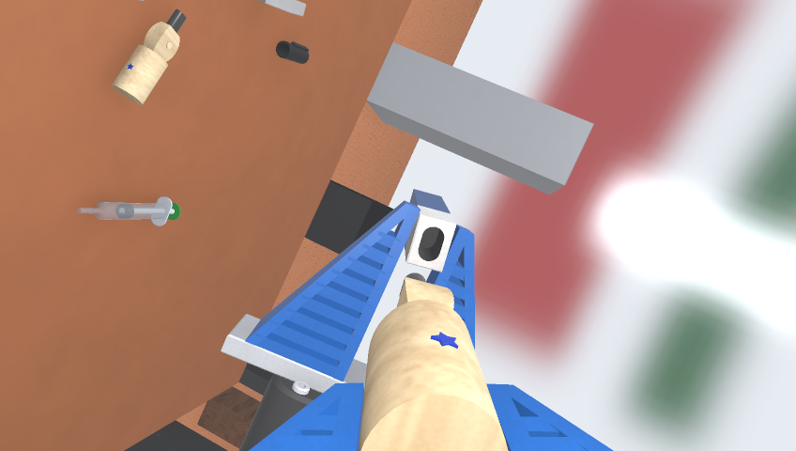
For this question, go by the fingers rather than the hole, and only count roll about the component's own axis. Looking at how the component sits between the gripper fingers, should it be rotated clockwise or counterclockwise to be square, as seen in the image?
Counterclockwise

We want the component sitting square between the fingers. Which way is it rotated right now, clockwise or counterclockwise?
Right now it's rotated clockwise, by 15°.

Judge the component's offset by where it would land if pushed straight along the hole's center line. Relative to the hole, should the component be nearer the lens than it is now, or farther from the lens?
Nearer

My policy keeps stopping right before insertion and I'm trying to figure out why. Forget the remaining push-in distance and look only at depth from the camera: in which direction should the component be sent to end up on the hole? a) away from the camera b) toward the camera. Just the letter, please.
b

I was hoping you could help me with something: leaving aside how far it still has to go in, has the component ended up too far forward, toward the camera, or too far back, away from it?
back

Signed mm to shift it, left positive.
-7 mm

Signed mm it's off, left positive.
7 mm

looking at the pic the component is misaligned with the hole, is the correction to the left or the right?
to the right
